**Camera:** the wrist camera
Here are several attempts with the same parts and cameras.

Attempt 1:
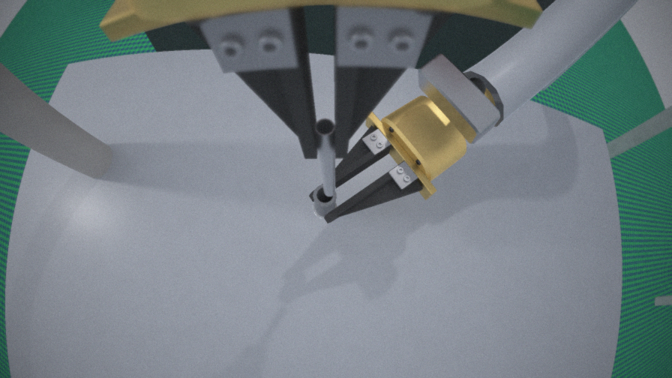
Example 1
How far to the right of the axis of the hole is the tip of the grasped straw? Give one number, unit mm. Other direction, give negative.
3.2
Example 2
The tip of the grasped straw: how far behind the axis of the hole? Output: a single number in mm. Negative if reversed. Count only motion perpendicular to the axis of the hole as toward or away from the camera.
-3.3
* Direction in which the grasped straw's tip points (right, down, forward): [0.00, 0.30, 0.96]
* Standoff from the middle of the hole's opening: 18.1 mm

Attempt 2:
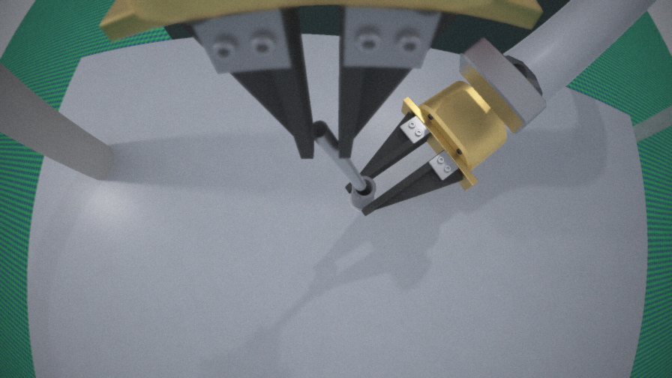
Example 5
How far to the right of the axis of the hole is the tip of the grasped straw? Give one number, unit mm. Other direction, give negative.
-2.5
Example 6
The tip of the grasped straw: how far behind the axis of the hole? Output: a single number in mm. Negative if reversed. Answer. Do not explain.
-1.2
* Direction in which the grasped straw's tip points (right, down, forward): [0.27, 0.24, 0.93]
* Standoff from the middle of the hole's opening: 7.6 mm

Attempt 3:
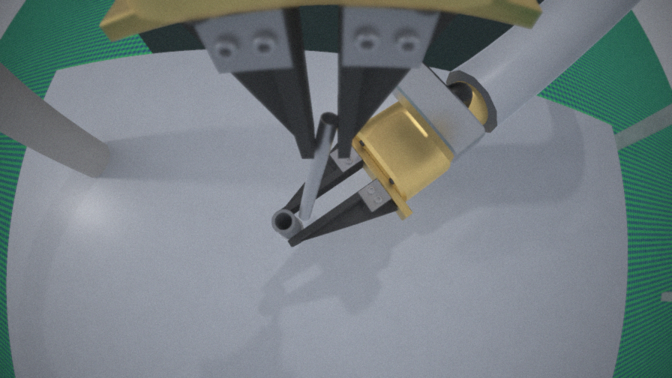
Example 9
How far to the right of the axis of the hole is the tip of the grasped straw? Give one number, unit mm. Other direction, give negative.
14.5
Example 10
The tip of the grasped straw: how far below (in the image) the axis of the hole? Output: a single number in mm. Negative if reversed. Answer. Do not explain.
-2.1
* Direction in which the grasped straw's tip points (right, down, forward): [-0.21, 0.52, 0.83]
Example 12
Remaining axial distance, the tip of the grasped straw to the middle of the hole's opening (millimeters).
Unclear when looking along the axis: about 5 to 24 mm. A side view would settle it.

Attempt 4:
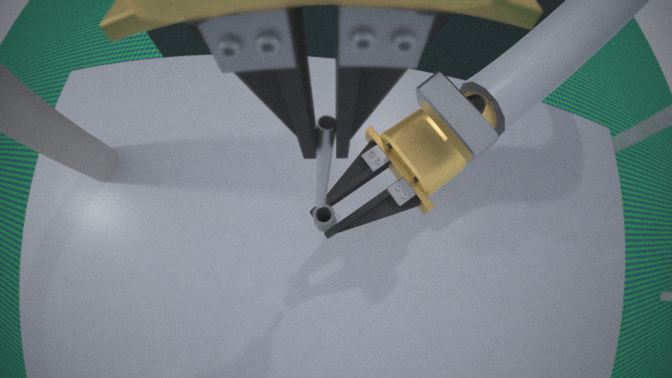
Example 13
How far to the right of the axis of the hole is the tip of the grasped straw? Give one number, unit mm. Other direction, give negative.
-1.2
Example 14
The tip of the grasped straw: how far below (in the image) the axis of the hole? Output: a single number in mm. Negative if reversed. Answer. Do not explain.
-1.8
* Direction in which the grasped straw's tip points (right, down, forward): [-0.08, 0.40, 0.91]
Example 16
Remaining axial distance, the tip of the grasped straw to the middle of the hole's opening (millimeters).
Unclear when looking along the axis: about 24 to 45 mm. A side view would settle it.
